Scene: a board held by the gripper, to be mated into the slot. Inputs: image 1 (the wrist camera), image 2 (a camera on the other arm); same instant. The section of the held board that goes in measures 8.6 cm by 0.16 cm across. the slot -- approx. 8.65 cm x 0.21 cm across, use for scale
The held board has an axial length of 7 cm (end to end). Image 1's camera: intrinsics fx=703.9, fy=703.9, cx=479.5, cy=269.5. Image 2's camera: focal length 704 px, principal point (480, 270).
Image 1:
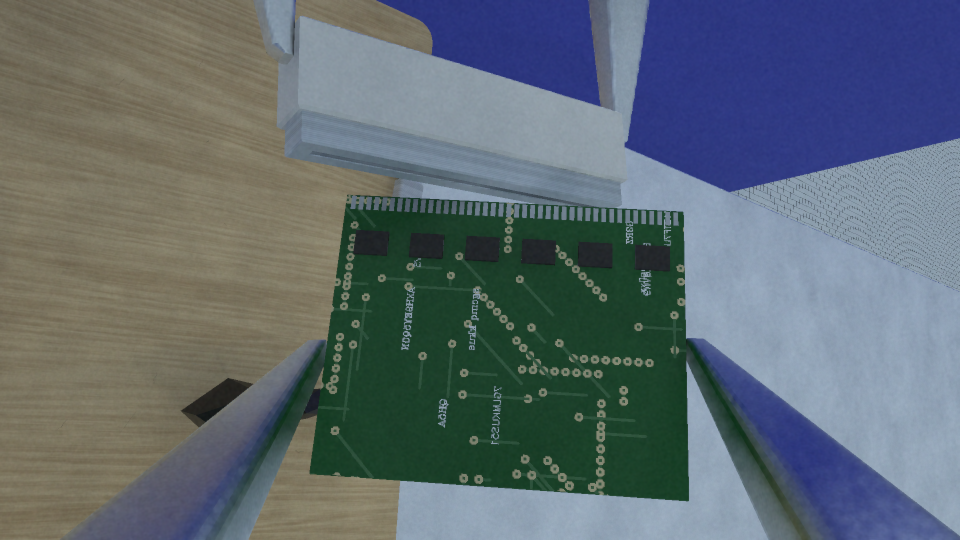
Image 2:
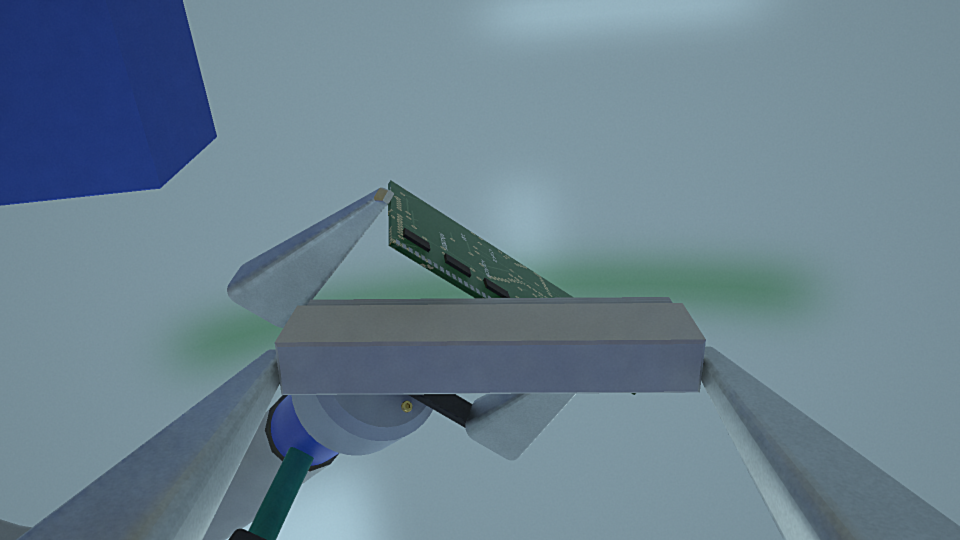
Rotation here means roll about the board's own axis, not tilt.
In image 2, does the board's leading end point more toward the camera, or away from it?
Toward
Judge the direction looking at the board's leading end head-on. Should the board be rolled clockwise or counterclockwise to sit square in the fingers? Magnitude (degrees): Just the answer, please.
0 degrees
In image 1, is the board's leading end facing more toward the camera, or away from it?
Away
